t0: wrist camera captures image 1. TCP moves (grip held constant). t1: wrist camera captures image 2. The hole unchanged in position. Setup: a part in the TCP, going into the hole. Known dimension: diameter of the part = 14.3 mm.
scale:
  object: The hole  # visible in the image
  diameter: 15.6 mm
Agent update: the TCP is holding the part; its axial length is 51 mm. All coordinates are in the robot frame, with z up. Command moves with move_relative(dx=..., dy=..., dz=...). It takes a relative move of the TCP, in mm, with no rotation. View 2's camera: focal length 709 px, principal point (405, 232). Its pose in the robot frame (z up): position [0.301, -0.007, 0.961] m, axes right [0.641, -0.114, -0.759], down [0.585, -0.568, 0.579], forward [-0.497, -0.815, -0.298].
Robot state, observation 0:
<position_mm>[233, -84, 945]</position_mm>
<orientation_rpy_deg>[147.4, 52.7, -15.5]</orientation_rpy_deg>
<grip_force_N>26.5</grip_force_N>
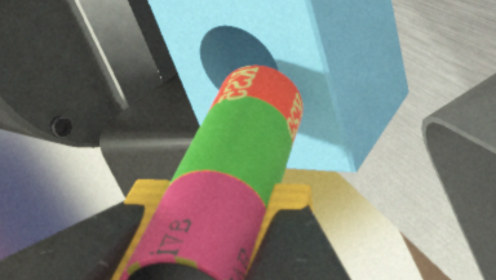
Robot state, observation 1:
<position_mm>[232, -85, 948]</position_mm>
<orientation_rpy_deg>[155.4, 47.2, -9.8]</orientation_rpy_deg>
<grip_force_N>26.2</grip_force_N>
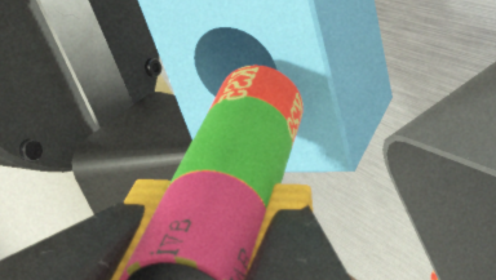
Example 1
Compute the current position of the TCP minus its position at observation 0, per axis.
[-1, -1, 3]

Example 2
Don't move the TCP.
move_relative(dx=0, dy=0, dz=0)

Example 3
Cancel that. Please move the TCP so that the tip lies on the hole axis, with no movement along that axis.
move_relative(dx=-5, dy=4, dz=3)
